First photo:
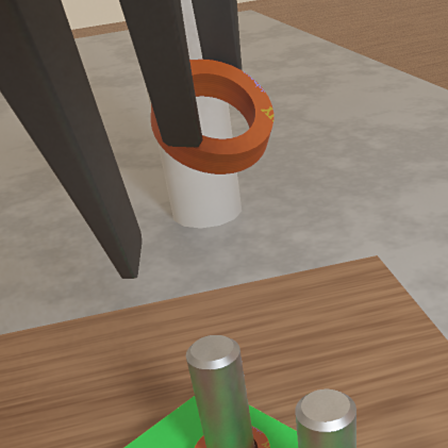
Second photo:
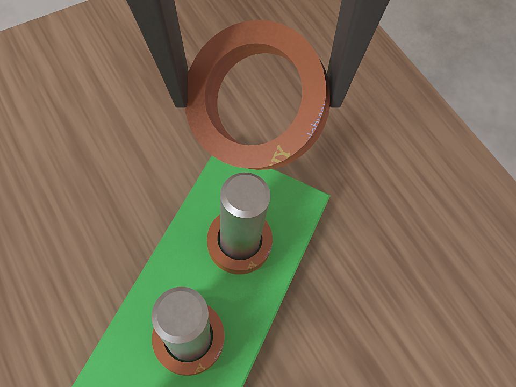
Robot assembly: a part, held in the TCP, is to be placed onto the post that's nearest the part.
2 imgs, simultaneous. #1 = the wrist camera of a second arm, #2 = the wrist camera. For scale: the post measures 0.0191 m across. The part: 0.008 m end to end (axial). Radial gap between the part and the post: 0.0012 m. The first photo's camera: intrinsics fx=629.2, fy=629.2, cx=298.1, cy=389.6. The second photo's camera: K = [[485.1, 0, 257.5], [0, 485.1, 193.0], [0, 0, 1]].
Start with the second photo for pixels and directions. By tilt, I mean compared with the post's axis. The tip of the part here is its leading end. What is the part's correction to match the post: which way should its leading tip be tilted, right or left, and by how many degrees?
Left, 17 degrees
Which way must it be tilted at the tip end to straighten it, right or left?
left
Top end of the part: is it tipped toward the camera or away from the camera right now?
toward
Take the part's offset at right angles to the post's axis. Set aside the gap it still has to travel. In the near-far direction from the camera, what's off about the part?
It's too near the camera.
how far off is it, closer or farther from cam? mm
closer, 11.6 mm
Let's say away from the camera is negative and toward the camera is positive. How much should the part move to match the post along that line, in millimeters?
-11.6 mm
